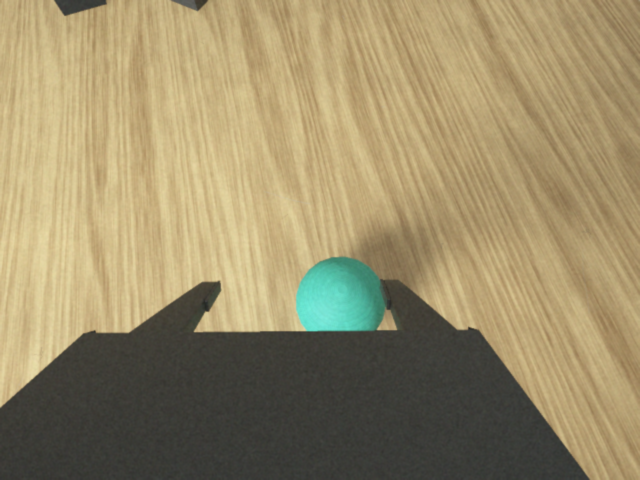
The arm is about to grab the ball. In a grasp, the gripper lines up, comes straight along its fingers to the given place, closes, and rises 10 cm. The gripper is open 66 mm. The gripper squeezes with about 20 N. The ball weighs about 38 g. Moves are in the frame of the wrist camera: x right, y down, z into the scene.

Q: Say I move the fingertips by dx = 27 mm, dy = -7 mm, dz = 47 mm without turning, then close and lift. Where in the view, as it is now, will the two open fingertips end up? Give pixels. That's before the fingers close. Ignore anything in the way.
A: (293, 262) and (416, 261)

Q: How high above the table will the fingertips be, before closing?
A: 40 mm

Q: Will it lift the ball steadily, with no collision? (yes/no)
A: no
